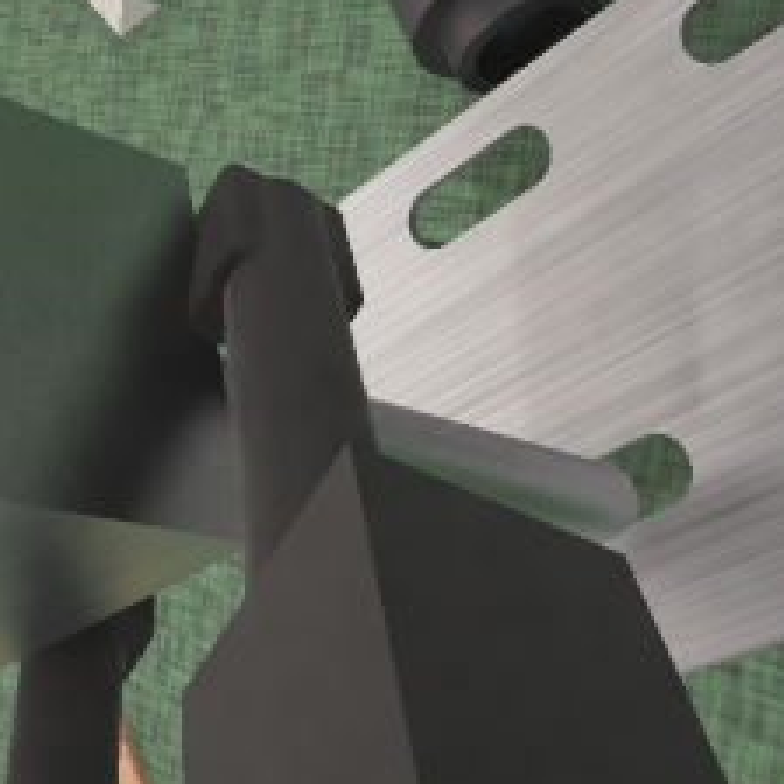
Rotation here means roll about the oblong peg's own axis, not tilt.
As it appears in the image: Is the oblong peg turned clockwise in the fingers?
Yes
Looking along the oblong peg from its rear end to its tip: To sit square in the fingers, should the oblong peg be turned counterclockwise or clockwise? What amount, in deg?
25° counterclockwise
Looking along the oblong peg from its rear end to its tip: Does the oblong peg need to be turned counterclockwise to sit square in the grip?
Yes
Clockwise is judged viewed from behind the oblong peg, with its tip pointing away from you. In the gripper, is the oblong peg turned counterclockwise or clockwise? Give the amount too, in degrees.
25° clockwise
